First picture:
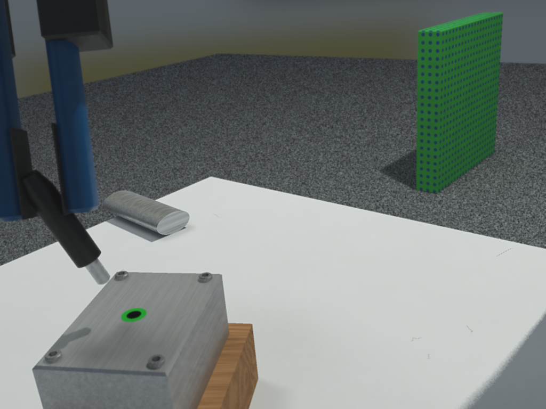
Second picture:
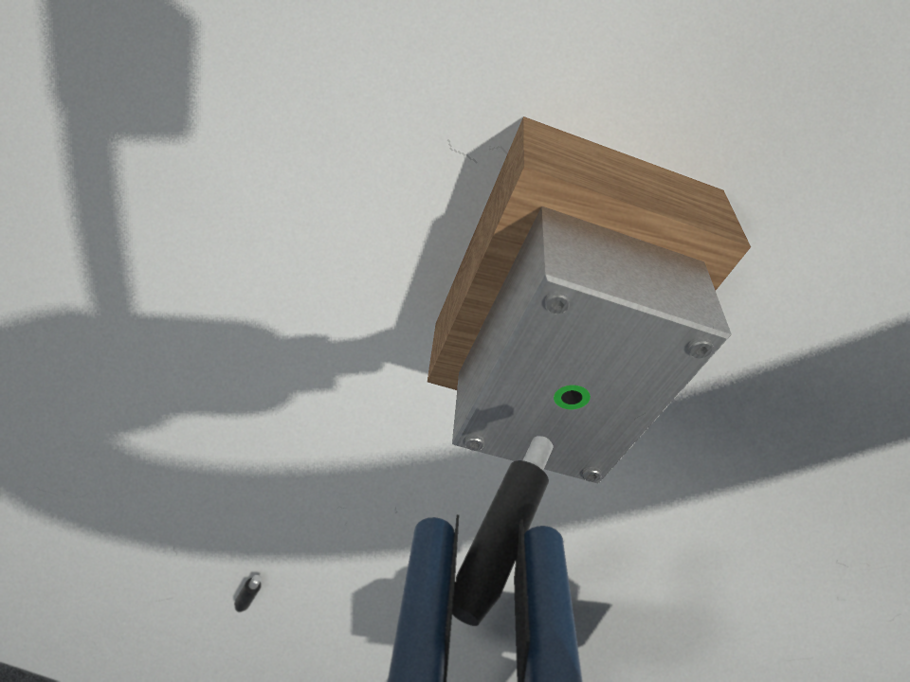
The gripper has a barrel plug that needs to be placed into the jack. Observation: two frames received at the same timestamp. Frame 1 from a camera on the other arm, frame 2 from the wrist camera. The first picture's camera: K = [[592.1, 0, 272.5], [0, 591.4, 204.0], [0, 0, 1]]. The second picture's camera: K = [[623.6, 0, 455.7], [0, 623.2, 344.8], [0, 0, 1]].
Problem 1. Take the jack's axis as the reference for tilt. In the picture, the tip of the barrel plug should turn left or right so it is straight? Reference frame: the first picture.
left

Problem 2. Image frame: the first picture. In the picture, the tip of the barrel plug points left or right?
right

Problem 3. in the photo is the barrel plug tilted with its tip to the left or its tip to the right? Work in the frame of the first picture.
right

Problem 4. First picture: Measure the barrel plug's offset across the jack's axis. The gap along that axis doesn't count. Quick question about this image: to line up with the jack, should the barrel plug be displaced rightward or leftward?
It should be displaced rightward.
